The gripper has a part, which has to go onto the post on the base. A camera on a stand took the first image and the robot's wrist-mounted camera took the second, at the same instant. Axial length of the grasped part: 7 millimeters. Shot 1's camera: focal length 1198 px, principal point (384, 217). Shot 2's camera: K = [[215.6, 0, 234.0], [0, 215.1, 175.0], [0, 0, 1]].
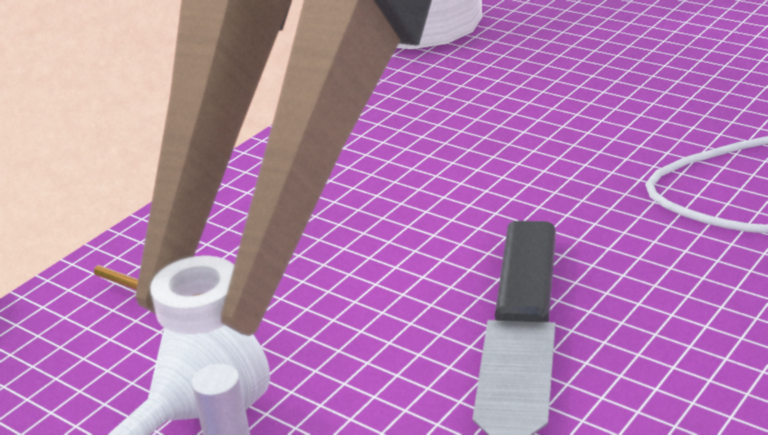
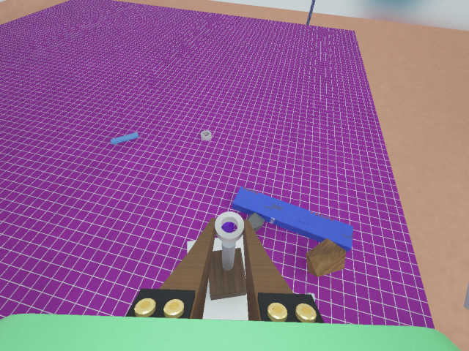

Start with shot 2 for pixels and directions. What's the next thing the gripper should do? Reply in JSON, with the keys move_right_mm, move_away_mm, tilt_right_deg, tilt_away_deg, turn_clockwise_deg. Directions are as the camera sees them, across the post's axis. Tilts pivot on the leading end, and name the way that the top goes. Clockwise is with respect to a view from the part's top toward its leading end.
{"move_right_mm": 0.0, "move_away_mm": 0.0, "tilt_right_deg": 0, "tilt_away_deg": 0, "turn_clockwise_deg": 0}
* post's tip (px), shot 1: (215, 378)
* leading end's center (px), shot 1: (200, 308)
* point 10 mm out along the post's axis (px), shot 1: (207, 344)
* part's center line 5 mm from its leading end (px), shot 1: (196, 289)
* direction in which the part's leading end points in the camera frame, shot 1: [0.09, 0.84, 0.54]
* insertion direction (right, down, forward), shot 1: [0.09, 0.84, 0.54]
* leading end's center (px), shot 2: (229, 229)
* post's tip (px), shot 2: (228, 241)
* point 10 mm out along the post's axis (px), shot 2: (229, 235)
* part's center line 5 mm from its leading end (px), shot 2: (229, 226)
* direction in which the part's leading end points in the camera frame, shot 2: [-0.04, 0.62, 0.78]
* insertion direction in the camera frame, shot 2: [-0.04, 0.62, 0.78]
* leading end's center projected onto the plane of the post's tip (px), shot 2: (228, 241)
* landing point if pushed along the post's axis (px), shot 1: (215, 378)
